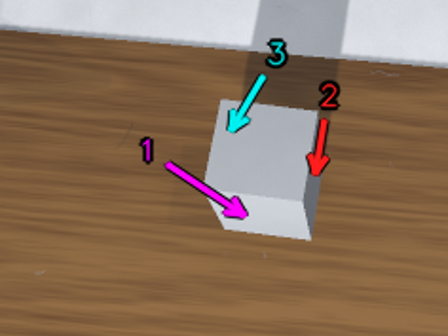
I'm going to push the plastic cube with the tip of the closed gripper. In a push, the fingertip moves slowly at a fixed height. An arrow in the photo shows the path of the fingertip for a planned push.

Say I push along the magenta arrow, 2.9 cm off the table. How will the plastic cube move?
It slides, and turns counterclockwise by about 40° (seen from above).
